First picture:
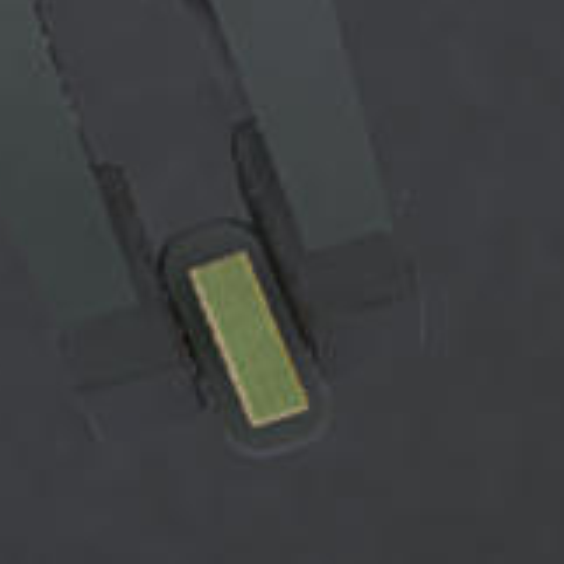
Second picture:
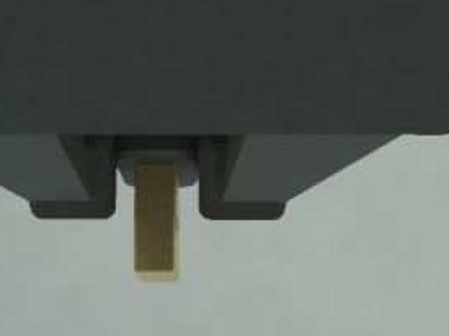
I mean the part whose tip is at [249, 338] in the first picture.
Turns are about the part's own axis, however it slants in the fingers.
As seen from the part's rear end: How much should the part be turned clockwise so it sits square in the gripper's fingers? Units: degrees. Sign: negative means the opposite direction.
-2
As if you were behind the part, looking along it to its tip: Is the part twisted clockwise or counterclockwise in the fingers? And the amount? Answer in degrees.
2 deg clockwise
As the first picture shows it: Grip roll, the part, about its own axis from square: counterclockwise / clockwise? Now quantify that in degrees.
2 deg counterclockwise
